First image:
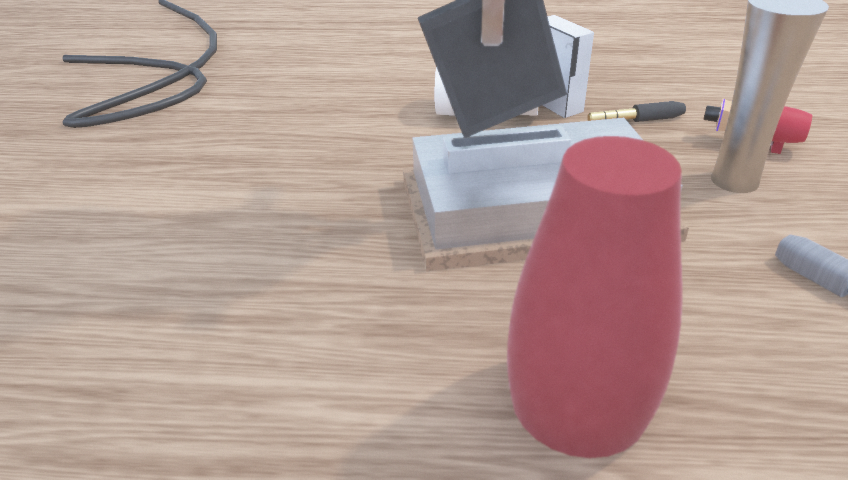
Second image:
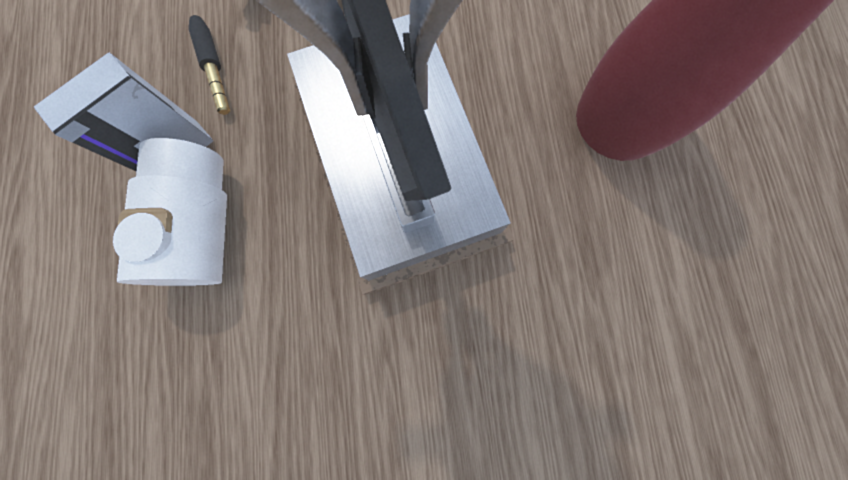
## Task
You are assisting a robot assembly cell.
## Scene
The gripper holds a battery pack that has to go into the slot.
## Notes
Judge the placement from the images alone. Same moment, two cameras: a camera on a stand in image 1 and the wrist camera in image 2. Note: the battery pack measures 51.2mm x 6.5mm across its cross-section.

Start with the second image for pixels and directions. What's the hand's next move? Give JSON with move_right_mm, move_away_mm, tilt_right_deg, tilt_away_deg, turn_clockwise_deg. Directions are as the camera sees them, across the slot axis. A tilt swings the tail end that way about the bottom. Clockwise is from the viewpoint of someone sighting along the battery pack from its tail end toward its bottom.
{"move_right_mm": 0.5, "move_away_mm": -2.7, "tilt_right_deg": -4, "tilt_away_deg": 19, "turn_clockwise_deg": 2}
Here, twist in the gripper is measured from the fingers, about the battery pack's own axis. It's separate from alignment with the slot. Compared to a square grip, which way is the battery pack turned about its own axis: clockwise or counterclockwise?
Counterclockwise
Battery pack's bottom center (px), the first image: (513, 113)
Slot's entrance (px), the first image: (506, 137)
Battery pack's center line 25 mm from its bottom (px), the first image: (499, 67)
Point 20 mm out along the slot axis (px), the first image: (509, 98)
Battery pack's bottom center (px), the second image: (388, 134)
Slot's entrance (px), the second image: (394, 155)
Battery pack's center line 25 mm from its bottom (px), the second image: (390, 118)
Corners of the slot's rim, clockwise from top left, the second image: (365, 103), (383, 97), (425, 209), (406, 216)
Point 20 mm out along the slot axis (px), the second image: (388, 130)
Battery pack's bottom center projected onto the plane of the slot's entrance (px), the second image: (392, 149)
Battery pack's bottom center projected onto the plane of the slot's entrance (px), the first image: (512, 136)
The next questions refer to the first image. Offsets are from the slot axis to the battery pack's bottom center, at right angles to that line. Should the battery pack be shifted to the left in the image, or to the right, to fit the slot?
It should be shifted to the left.
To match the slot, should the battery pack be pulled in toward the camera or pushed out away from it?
Pulled in
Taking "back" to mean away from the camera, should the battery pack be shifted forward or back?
forward
